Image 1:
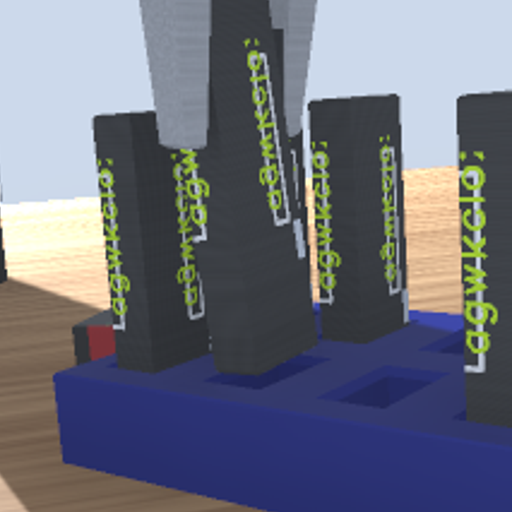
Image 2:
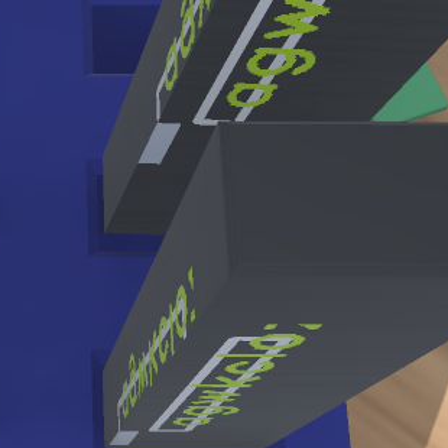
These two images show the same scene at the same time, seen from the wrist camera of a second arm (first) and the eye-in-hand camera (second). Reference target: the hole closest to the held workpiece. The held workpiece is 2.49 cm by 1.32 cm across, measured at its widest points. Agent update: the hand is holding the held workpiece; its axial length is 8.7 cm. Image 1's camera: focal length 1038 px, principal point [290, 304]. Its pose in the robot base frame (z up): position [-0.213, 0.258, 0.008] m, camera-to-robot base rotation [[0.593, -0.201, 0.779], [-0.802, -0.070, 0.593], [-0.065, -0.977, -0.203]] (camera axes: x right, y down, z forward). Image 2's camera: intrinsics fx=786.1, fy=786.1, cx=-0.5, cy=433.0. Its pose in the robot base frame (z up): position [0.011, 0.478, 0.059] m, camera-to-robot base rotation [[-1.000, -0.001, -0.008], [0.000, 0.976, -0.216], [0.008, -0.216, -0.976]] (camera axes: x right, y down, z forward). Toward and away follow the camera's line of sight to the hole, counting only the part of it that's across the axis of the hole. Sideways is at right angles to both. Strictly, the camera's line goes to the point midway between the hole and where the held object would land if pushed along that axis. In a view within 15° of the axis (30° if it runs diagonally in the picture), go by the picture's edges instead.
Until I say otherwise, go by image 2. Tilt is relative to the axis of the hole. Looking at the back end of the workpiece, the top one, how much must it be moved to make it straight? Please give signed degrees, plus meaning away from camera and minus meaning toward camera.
+2°
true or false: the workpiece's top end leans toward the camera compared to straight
true
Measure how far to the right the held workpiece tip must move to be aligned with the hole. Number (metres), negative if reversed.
+0.0003
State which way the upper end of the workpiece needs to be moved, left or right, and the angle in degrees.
Left, 4 degrees
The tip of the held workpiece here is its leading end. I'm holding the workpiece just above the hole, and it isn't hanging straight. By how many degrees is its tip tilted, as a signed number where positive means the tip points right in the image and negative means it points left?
-4°
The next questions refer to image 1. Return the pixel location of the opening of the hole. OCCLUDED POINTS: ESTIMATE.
[268, 369]
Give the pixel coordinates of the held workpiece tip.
[268, 359]
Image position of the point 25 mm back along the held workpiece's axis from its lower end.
[253, 261]
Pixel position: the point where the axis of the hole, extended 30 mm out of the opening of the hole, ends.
[259, 249]
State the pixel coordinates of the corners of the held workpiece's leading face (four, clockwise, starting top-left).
[220, 373], [278, 345], [314, 346], [257, 375]
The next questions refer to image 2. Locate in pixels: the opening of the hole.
[176, 207]
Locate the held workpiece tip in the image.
[178, 199]
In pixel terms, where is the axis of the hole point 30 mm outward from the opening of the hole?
[229, 91]
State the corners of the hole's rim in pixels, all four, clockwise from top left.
[98, 168], [251, 169], [257, 246], [100, 246]
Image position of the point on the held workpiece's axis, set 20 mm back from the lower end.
[220, 133]
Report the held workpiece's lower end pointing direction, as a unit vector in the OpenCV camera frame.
[-0.07, 0.16, 0.98]
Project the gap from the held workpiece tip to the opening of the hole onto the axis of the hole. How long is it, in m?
0.0025 m
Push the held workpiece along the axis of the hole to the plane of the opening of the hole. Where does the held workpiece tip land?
[175, 206]
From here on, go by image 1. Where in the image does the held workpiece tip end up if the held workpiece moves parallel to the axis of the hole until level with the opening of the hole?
[269, 369]
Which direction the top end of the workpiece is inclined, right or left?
It is inclined to the left.
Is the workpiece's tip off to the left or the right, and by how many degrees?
The right, 5°
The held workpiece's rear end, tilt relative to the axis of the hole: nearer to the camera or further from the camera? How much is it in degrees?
1° nearer
